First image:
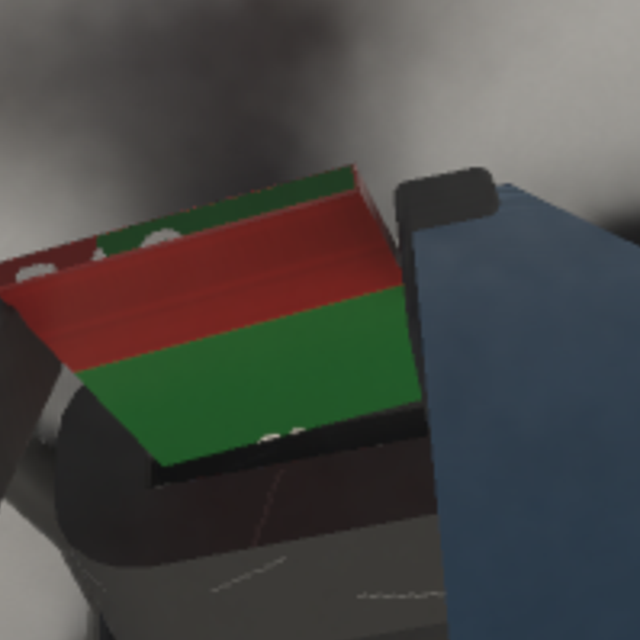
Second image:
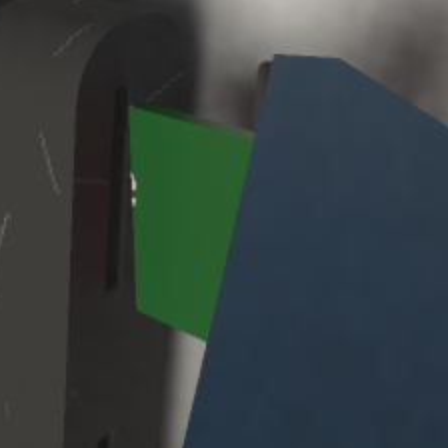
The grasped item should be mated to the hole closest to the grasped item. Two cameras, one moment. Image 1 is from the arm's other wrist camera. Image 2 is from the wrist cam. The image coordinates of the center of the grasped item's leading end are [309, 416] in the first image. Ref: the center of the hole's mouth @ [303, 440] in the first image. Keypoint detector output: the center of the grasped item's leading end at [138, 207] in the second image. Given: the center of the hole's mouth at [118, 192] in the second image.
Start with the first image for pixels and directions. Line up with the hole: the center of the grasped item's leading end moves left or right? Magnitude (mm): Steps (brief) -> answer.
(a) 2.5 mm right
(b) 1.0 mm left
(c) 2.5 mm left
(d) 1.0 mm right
Leading end at [309, 416], hole at [303, 440]
Gap along the axis ≈ 2.7 mm
Pushed straight in, it lands at [316, 437]
Its miss has a component of 13.2 px right
Scale that way ≈ 12.88 px/mm
Offset = 13.2 / 12.88 = 1.0 mm
So: b

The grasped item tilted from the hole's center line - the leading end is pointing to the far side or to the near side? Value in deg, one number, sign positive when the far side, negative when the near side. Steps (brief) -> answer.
Leading end at [309, 416]
30 mm back along its center line: [183, 241]
If it were straight, that would be at [223, 137]
The difference has a component of 73.3 px to the near side
At about 10.57 px/mm, that's 73.3 / 10.57 = 6.9 mm
Its tail end leans asin(6.9 / 30) = 13° that way, so its leading end points to the far side
So: 13

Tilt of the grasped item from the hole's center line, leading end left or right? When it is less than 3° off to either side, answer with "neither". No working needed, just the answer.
Right

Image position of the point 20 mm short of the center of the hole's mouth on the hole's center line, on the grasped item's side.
[248, 268]

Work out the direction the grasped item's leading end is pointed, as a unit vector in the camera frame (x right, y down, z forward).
[0.26, 0.55, 0.79]

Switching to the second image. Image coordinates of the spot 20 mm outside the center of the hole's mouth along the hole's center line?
[278, 243]

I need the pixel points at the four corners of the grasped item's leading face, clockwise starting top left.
[127, 105], [142, 101], [149, 303], [135, 309]

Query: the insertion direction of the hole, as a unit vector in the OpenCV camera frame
[-0.85, -0.22, 0.48]

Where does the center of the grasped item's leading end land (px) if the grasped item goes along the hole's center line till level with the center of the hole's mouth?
[118, 201]
